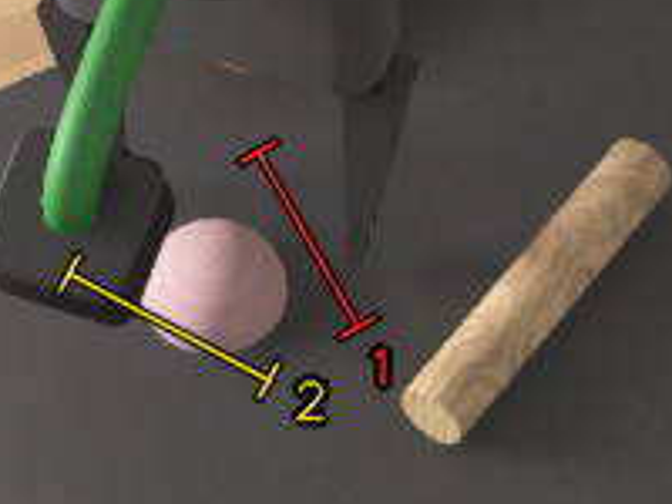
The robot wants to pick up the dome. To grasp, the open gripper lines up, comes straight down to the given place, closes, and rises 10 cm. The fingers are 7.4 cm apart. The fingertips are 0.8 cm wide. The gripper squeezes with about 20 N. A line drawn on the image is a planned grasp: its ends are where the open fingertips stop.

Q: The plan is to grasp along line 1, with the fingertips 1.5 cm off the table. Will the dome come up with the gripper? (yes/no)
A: no
